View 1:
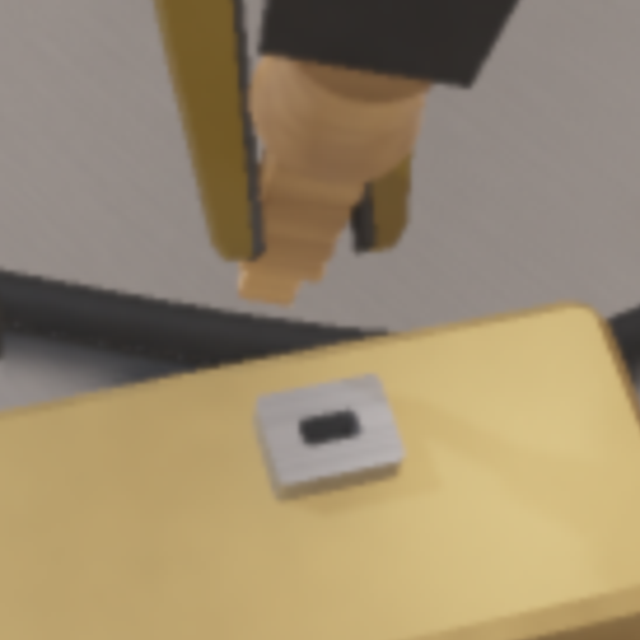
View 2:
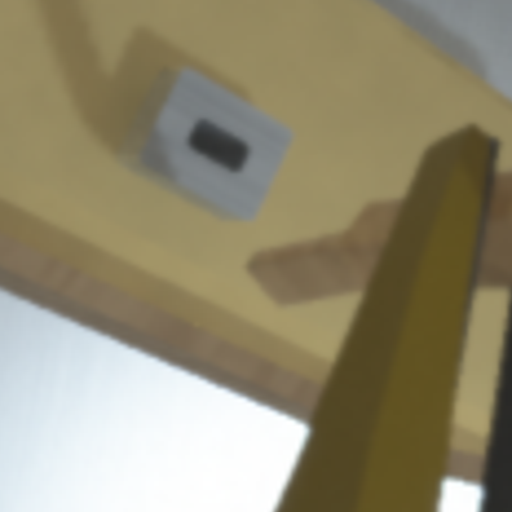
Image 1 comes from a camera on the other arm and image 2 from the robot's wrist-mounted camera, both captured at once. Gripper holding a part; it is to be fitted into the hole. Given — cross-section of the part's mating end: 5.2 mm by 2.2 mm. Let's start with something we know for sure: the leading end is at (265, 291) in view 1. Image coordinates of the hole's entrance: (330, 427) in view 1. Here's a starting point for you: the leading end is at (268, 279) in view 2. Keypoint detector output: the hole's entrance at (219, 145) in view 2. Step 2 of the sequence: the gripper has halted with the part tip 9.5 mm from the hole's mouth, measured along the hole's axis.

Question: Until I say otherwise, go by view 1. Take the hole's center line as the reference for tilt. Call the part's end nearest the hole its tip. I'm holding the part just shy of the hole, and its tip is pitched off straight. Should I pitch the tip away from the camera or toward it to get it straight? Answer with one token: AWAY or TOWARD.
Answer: TOWARD

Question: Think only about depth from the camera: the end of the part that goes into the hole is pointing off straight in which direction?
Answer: Away from the camera

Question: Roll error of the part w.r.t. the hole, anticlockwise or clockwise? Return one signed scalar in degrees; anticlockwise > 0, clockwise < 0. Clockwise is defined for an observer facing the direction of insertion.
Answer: -21

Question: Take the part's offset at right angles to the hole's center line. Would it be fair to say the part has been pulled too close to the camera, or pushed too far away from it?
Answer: pushed

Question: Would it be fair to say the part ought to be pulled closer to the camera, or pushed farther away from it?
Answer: pulled
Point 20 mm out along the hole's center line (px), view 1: (361, 322)
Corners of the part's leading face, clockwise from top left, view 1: (239, 275), (295, 284), (292, 307), (236, 299)
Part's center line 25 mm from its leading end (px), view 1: (302, 194)
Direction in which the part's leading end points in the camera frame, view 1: [-0.11, 0.23, 0.97]
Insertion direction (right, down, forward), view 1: [-0.10, 0.45, 0.89]
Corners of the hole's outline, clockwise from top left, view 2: (199, 115), (253, 146), (239, 176), (184, 145)
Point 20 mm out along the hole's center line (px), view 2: (351, 144)
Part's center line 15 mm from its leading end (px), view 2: (395, 252)
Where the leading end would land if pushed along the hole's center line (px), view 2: (209, 274)
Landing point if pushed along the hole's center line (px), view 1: (256, 342)
